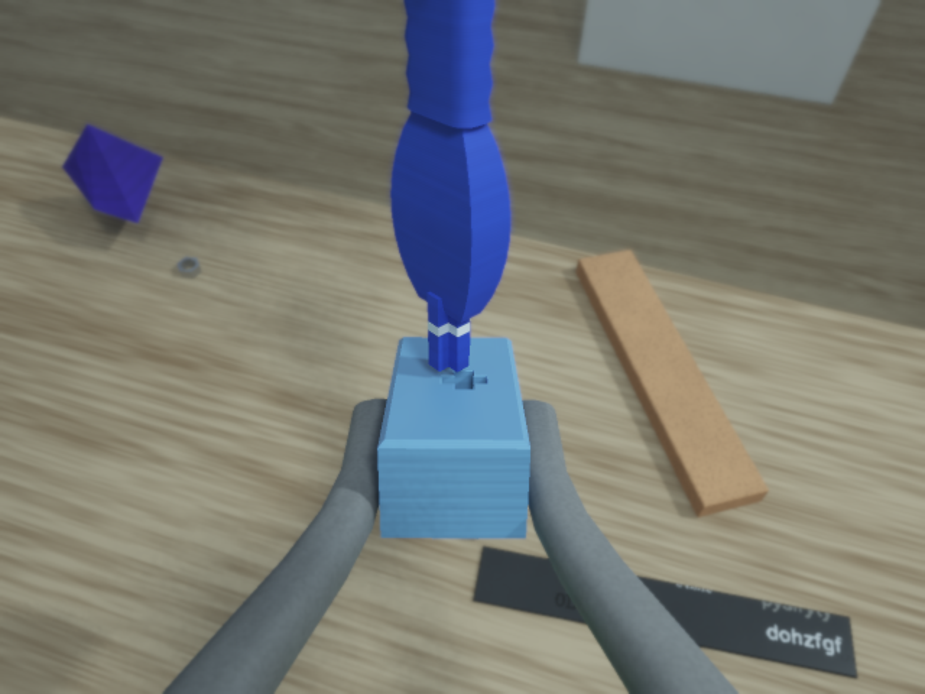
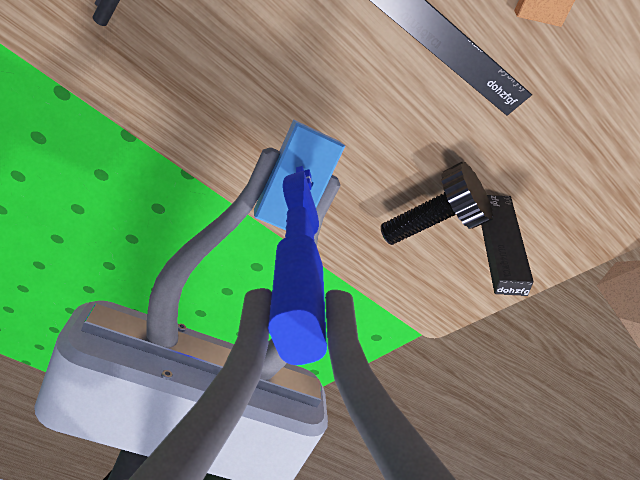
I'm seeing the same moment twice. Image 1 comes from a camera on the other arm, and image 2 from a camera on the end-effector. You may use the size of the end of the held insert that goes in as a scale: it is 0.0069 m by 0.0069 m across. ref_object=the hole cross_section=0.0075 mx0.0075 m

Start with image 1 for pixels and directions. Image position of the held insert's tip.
(449, 360)

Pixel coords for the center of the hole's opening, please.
(463, 379)

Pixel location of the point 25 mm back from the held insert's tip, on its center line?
(448, 225)

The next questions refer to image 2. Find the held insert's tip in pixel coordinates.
(301, 174)

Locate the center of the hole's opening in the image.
(303, 182)

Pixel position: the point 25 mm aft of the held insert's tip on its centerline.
(301, 201)

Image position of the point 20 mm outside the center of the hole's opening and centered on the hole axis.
(309, 193)

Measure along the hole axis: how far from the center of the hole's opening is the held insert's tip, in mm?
2 mm

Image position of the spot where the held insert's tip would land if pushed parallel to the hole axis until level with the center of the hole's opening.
(301, 173)

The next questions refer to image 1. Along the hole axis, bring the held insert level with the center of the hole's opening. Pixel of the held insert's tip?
(449, 371)

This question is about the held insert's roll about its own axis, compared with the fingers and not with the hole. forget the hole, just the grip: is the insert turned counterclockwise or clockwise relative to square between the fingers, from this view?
counterclockwise

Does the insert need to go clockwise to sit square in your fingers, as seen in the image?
Yes

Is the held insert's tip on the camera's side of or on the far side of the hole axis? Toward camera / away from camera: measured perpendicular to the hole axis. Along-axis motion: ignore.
far side

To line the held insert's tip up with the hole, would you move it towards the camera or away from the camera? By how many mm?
3 mm towards

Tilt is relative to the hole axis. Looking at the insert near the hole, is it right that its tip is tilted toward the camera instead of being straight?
No

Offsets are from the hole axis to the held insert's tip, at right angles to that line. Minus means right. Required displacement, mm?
-2 mm

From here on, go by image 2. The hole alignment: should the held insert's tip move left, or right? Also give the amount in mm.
1 mm right

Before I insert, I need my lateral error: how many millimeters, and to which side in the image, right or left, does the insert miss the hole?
1 mm, left

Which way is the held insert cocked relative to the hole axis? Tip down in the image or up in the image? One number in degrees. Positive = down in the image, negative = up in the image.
-11.9

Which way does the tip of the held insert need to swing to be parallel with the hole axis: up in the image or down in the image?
down
